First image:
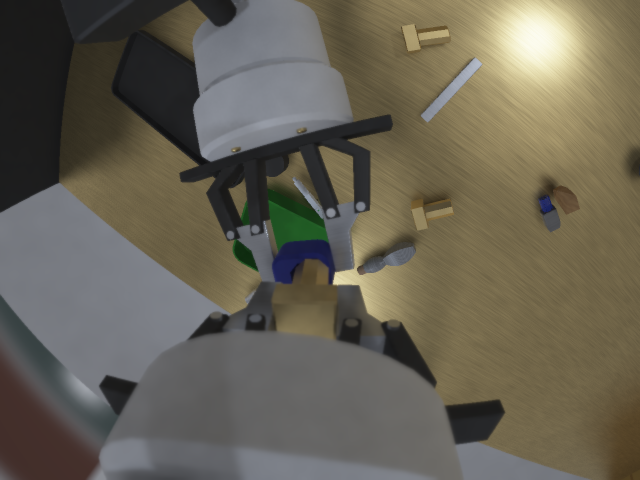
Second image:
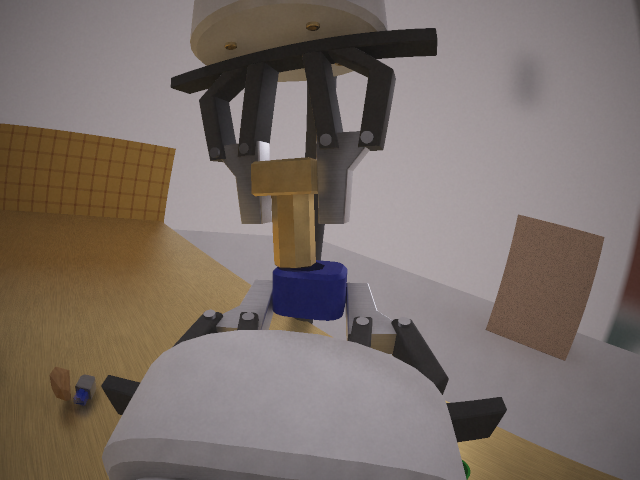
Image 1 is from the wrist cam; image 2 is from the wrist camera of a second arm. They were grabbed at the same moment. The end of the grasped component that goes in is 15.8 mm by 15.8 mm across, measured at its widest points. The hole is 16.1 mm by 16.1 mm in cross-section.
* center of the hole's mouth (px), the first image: (306, 277)
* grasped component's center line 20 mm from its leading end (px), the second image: (293, 216)
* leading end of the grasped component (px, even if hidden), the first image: (312, 272)
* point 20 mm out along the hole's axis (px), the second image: (306, 217)
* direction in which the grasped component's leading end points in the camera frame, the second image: [0.03, 0.99, 0.14]
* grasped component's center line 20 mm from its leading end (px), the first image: (309, 295)
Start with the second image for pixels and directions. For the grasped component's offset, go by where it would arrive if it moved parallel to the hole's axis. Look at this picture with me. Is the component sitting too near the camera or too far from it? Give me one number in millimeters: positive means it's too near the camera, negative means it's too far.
+1.9 mm
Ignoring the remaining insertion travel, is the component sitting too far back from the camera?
No.
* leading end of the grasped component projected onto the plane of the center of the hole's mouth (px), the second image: (295, 266)
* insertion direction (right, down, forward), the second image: [-0.04, 0.98, 0.18]
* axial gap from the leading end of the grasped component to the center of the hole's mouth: 0.7 mm
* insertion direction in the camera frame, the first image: [0.13, -0.39, 0.91]
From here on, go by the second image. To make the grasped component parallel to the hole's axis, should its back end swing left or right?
right
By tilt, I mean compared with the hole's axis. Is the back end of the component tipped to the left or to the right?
left
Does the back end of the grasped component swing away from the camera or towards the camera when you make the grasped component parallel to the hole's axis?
towards
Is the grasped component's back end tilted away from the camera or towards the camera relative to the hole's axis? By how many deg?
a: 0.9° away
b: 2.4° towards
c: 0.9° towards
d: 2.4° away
d
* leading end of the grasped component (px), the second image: (295, 264)
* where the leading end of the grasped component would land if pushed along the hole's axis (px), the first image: (312, 272)
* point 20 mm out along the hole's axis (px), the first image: (299, 299)
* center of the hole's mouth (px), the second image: (304, 265)
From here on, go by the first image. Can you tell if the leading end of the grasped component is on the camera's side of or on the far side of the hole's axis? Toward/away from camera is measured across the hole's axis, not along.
camera's side
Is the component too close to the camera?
Yes.
